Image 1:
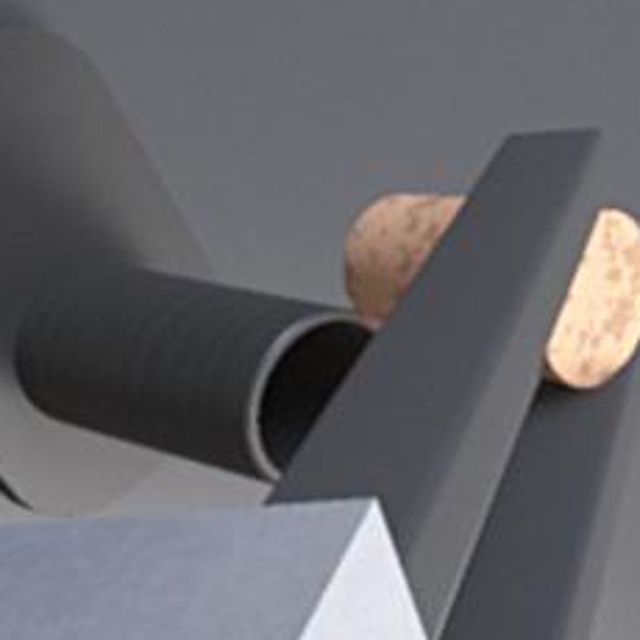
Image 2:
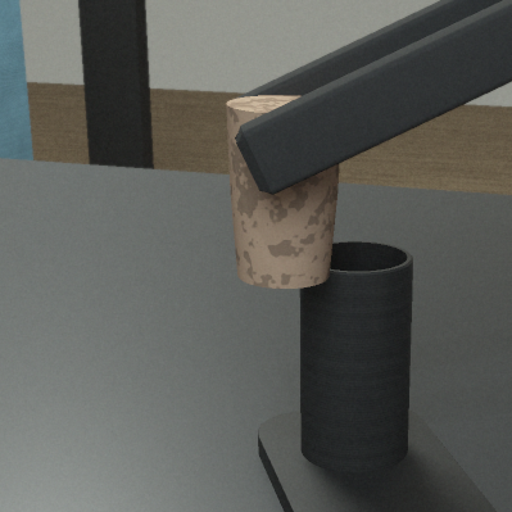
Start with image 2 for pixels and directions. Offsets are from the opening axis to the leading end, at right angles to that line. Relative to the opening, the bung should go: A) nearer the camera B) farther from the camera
B
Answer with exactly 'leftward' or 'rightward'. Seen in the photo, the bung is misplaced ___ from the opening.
leftward
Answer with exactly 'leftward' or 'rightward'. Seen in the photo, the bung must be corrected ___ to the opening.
rightward
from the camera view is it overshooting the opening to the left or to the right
to the left
